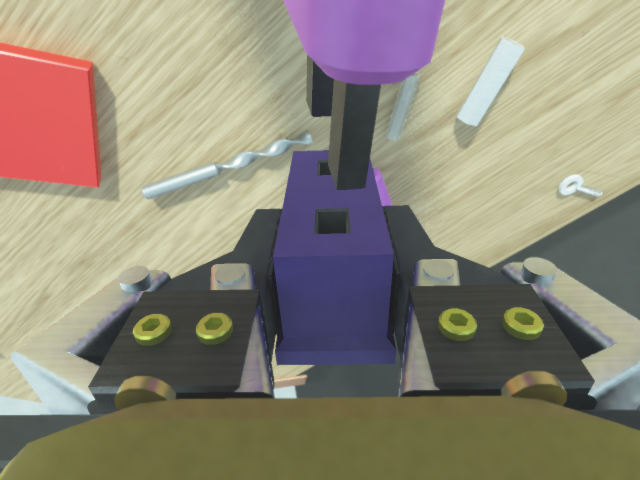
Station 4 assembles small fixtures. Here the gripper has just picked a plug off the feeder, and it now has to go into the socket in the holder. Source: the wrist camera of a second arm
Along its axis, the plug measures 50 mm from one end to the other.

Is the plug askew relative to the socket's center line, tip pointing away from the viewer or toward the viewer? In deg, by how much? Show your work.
If it were straight, the plug would be seen about 70° from end-on
It's seen about 61° from end-on
Its back end leans 70 - 61 = 9° toward the viewer, so its tip points away from the viewer
=> Away, 9 degrees
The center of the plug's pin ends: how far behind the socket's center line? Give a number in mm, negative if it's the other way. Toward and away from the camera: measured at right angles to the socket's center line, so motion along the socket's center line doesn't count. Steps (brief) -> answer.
Tip at [330, 140], socket at [331, 190]
Gap along the axis ≈ 11.6 mm
Pushed straight in, it lands at [332, 203]
Its miss has a component of 12.8 px toward the viewer
Scale that way ≈ 2.53 px/mm
Offset = 12.8 / 2.53 = 5.1 mm
=> -5.1
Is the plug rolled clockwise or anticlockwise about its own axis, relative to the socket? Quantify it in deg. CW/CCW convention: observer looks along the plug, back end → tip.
Anticlockwise, 11 degrees
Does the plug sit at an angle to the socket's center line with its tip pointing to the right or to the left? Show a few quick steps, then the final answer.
Tip at [330, 140]
10 mm back along its center line: [335, 77]
If it were straight, that would be at [329, 74]
The difference has a component of 6.0 px to the right
At about 6.86 px/mm, that's 6.0 / 6.86 = 0.9 mm
Its back end leans asin(0.9 / 10) = 5° that way, so its tip points to the left
=> Left
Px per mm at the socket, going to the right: 5.3
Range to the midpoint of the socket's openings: 7.4 cm
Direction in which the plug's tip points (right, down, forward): [-0.05, 0.73, 0.68]
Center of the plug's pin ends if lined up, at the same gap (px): [330, 129]
